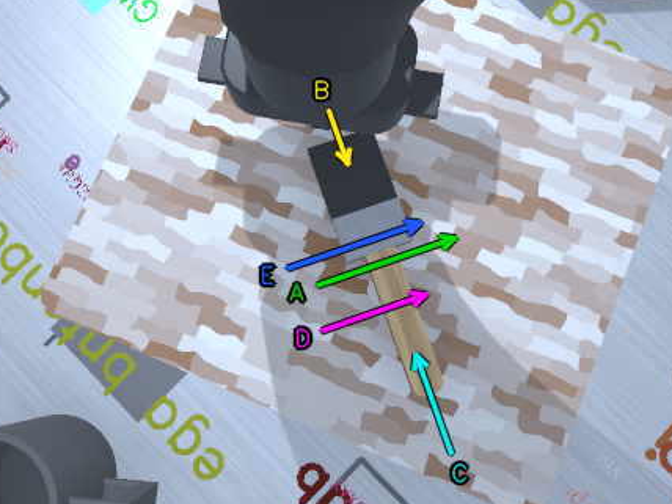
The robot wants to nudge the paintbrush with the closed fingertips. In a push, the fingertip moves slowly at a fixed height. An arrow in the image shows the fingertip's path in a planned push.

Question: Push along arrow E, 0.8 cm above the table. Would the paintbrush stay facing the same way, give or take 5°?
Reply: No
